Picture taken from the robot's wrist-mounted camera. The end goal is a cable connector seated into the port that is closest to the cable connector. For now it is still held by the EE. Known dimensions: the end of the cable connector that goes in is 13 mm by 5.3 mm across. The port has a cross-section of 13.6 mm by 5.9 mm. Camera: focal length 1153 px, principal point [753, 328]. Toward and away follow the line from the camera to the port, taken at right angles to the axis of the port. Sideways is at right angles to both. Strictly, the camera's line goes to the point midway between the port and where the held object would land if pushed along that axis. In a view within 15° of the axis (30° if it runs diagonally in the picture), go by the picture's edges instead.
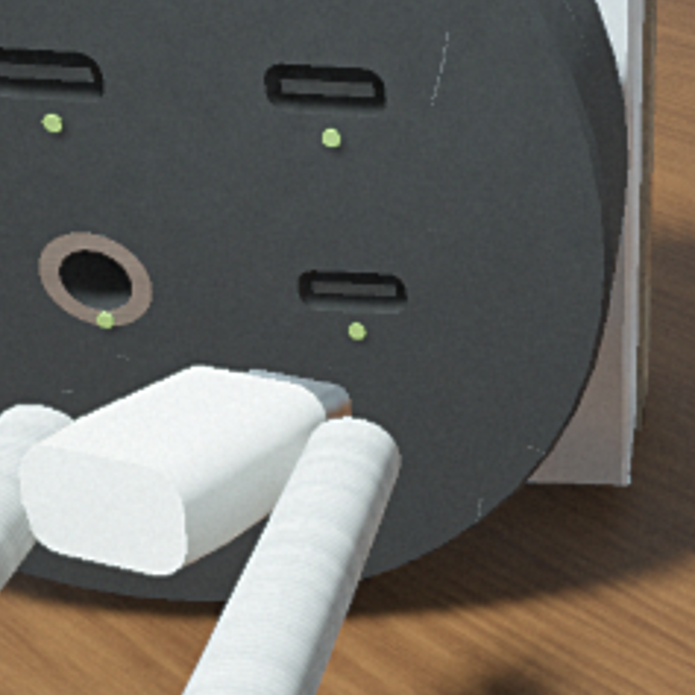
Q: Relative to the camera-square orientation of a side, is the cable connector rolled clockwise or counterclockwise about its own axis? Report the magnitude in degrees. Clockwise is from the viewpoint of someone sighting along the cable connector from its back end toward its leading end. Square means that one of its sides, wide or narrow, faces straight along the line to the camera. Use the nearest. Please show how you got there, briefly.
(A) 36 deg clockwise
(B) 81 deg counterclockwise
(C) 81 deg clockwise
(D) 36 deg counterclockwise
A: Across its leading end, its midline runs from [297, 376] to [298, 421]
Square to the camera, that would run from [284, 378] to [311, 419]
So it's rolled about 36° clockwise
Answer: A
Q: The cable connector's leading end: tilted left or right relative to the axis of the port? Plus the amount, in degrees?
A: Right, 21 deg
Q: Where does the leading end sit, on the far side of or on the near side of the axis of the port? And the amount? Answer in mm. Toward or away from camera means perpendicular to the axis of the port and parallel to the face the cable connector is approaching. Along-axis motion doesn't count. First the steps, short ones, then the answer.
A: Leading end at [298, 399], port at [352, 292]
Gap along the axis ≈ 24.9 mm
Pushed straight in, it lands at [359, 284]
Its miss has a component of 10.6 px to the near side
Scale that way ≈ 6.59 px/mm
Offset = 10.6 / 6.59 = 1.6 mm
Answer: Near side, 1.6 mm
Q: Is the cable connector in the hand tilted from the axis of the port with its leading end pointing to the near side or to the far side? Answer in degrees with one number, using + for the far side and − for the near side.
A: 5
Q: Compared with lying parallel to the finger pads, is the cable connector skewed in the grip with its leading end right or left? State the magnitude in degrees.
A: Right, 16 deg
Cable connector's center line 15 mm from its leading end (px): [204, 452]
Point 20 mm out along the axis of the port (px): [304, 382]
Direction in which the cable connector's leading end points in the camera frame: [0.23, -0.28, 0.93]
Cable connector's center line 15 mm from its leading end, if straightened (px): [250, 489]
